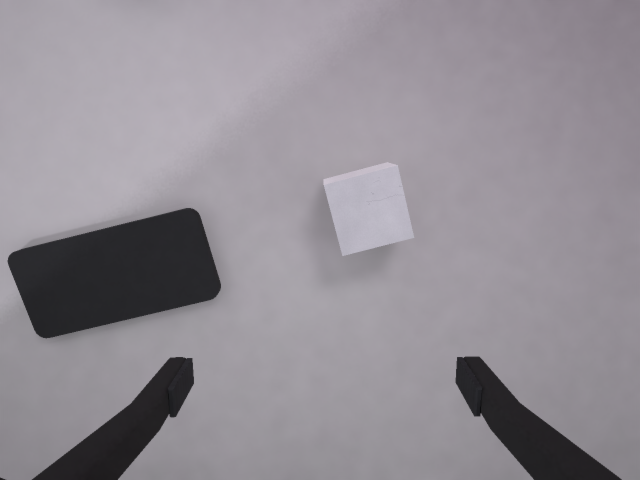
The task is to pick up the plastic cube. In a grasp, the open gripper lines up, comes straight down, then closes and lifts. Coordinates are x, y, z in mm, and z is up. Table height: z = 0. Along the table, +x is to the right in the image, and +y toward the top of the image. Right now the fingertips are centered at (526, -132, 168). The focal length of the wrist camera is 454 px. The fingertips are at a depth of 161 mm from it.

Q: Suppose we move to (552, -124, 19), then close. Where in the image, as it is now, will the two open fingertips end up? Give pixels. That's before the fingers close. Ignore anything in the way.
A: (293, 251) and (432, 250)

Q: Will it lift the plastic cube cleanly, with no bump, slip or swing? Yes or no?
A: No
